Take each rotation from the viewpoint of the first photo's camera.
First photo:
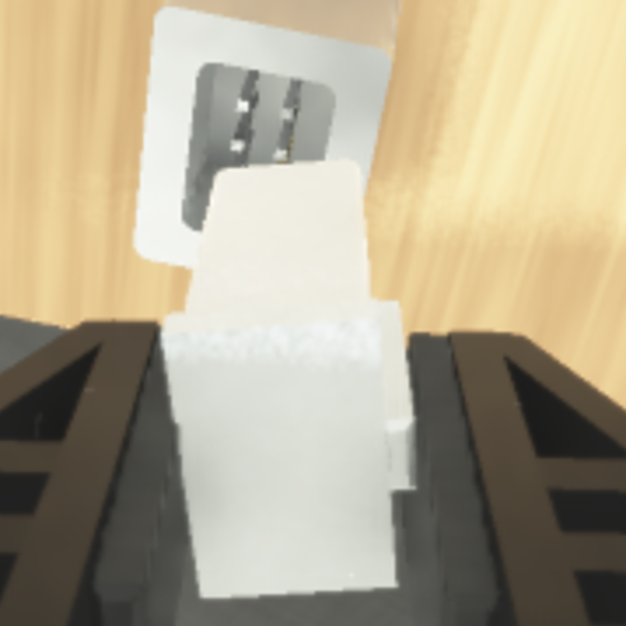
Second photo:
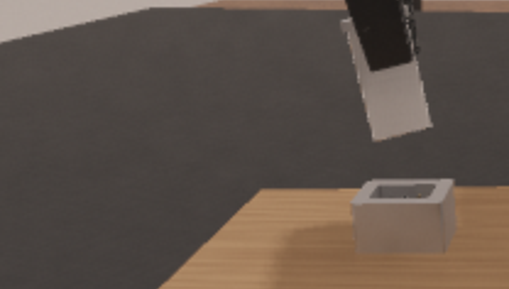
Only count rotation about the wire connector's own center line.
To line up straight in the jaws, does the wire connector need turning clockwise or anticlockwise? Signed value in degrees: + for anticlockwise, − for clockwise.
-6

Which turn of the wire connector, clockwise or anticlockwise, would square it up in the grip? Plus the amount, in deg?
6 degrees clockwise
